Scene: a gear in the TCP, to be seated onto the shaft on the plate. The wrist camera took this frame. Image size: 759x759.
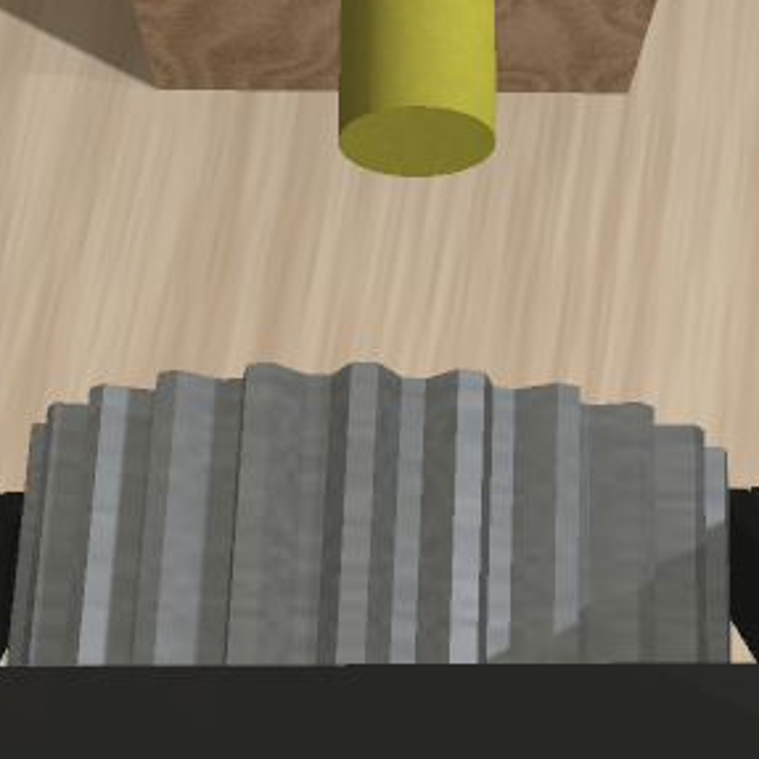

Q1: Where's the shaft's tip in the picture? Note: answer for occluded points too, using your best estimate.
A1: [417, 143]
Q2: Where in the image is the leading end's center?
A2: [378, 465]
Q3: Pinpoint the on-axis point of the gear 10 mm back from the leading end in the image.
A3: [371, 613]
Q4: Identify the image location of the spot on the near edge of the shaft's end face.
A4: [418, 106]
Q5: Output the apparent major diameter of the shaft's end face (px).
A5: 158 px
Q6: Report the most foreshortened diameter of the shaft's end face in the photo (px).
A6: 71 px
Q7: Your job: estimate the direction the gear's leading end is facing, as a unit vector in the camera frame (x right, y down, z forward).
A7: [0.05, -0.96, 0.27]
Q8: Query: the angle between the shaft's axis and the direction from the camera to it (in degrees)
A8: 64°
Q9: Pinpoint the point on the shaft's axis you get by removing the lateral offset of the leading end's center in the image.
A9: [415, 457]
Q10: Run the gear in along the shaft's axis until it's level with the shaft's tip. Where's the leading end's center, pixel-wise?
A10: [381, 155]
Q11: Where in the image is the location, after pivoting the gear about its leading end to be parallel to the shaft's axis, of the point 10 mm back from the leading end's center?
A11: [376, 613]
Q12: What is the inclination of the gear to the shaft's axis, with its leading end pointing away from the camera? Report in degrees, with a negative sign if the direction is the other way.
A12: -1
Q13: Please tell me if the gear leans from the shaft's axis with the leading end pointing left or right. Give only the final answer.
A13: Right
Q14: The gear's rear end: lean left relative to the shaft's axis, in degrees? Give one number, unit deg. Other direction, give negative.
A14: 2
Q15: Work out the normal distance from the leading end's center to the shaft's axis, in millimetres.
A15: 3.1 mm
